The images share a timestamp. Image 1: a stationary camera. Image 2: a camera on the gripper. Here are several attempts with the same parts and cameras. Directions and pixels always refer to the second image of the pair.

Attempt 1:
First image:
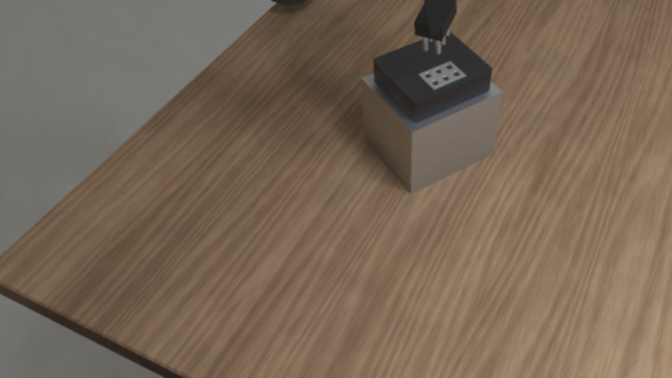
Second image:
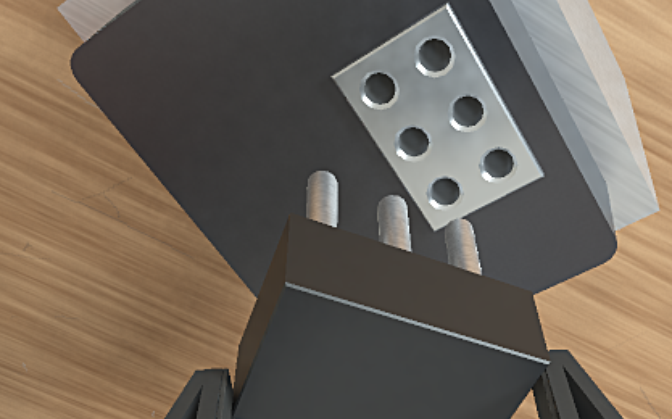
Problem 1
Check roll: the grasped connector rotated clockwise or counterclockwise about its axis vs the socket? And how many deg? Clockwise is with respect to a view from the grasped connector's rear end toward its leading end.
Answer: Counterclockwise, 34°
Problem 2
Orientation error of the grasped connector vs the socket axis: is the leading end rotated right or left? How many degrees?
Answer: Left, 9°
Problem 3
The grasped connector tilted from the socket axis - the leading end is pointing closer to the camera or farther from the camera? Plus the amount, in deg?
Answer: Closer, 3°
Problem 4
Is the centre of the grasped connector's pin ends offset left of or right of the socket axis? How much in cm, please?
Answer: Left, 0.7 cm
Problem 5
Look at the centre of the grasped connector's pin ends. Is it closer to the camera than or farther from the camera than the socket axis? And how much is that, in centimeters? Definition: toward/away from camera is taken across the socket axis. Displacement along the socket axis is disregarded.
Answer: Farther, 0.7 cm
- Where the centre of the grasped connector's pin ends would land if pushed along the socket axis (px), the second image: (398,157)

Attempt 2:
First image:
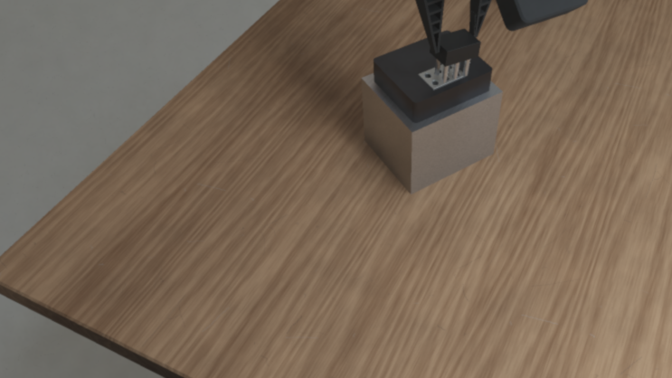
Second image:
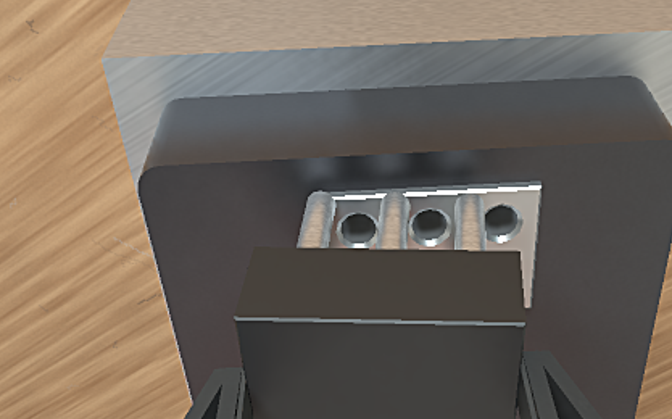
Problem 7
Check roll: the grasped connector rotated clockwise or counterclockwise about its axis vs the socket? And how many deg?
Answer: Clockwise, 1°
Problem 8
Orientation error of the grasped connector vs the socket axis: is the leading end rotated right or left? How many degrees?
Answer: Right, 6°
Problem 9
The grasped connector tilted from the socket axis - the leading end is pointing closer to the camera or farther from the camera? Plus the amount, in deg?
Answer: Closer, 1°
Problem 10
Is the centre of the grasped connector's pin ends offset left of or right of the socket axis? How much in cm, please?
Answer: Left, 0.5 cm
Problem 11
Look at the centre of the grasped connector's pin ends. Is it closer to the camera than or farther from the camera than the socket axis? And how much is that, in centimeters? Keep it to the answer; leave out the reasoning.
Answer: Closer, 0.6 cm
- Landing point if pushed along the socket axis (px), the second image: (395,230)
